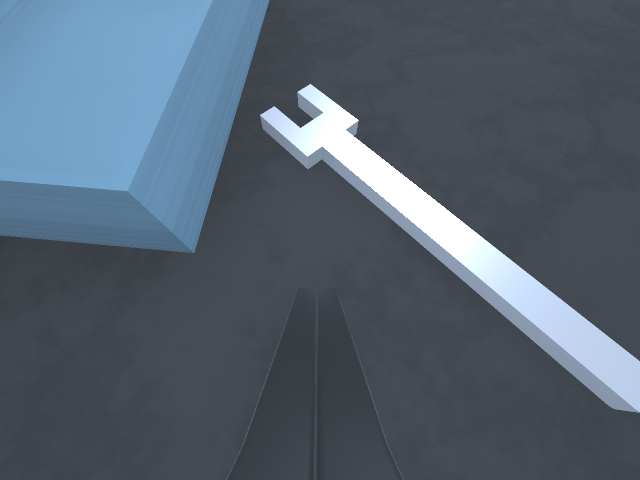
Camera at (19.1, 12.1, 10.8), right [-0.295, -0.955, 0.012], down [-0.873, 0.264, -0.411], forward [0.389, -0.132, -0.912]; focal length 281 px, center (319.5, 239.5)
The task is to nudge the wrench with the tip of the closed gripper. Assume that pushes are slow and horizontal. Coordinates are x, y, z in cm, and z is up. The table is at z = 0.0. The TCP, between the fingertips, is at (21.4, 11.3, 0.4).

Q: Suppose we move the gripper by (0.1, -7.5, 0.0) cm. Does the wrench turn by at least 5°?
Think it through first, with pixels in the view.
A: The push goes from (316, 294) to (492, 240).
In the view, it goes mostly right.
The center of mass is at (409, 207).
The push's line passes below the center of mass.
Pushing right, below the center of mass, turns it counterclockwise.
Answer: Yes

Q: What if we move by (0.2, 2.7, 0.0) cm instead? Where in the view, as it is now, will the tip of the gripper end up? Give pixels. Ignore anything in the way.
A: (243, 311)

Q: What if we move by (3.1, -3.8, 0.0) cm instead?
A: (380, 200)
